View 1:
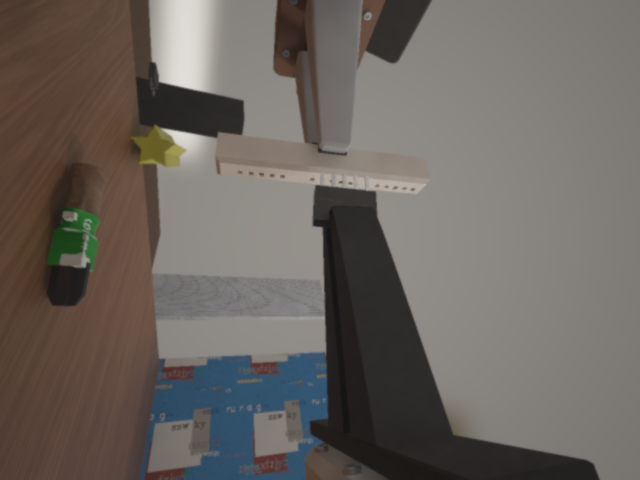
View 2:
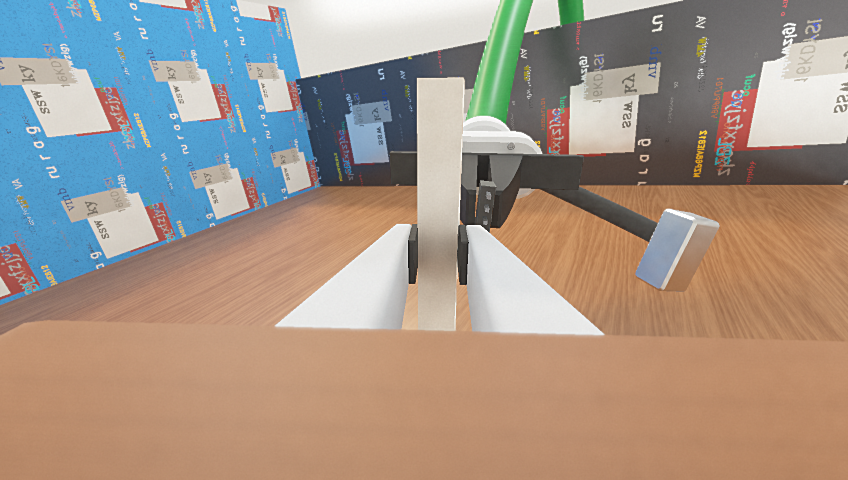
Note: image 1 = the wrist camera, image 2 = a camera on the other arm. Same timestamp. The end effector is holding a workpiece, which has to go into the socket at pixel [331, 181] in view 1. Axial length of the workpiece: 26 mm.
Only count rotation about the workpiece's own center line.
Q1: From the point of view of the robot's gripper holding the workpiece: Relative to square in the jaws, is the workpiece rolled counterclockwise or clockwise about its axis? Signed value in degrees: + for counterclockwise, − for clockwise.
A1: 4.4
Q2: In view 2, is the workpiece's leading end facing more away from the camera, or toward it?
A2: Toward
